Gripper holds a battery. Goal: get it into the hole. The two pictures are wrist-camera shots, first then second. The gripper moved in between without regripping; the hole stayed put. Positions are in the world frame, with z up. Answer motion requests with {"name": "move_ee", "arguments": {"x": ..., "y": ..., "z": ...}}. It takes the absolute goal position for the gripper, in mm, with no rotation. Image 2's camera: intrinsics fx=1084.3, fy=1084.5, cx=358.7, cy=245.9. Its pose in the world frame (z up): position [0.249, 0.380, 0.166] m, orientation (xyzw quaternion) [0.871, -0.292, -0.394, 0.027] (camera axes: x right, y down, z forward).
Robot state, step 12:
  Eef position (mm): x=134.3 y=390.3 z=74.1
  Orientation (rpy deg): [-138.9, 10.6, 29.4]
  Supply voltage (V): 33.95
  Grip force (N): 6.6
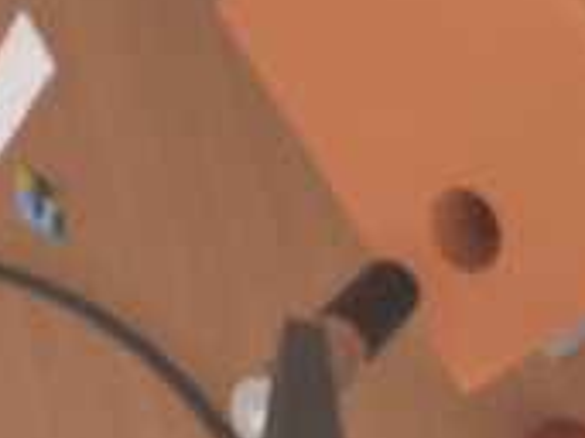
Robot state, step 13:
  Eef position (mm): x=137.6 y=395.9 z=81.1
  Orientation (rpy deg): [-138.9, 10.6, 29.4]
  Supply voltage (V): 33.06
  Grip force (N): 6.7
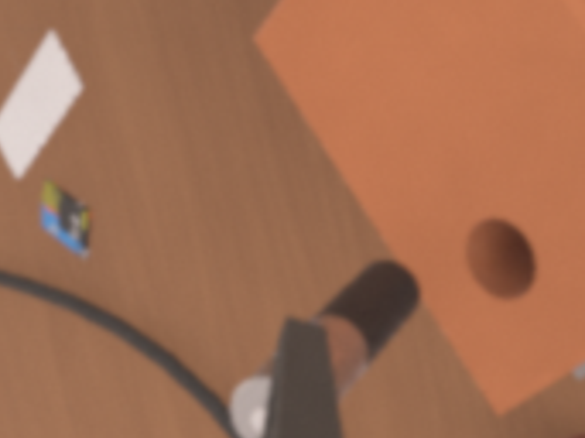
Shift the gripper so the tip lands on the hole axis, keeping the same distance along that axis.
{"name": "move_ee", "arguments": {"x": 152.3, "y": 390.1, "z": 81.1}}
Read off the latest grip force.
6.7 N
